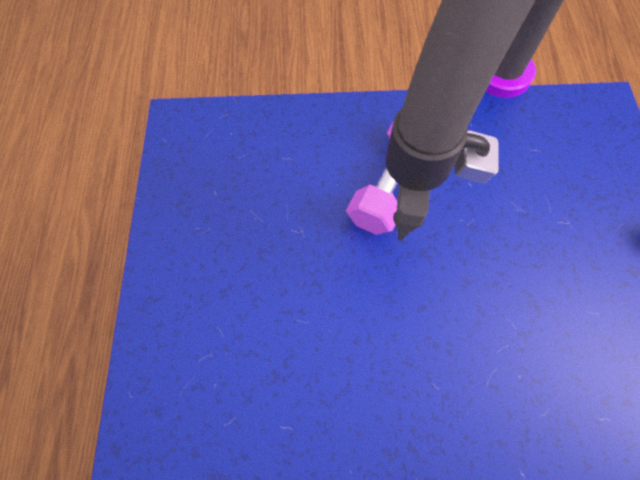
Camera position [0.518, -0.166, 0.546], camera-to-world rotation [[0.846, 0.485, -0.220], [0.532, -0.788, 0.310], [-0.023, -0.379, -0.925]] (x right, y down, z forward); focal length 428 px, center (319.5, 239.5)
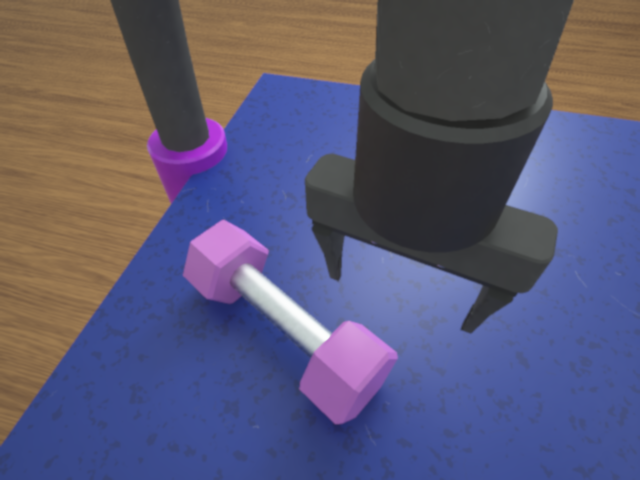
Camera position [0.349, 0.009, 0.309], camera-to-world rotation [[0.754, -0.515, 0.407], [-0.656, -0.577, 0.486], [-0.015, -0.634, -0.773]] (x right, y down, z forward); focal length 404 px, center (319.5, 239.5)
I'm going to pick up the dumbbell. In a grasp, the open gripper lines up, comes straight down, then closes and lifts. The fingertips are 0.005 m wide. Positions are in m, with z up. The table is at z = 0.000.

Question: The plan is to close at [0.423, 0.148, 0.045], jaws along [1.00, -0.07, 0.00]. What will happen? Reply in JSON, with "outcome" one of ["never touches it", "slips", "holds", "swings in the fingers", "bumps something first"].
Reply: {"outcome": "never touches it"}
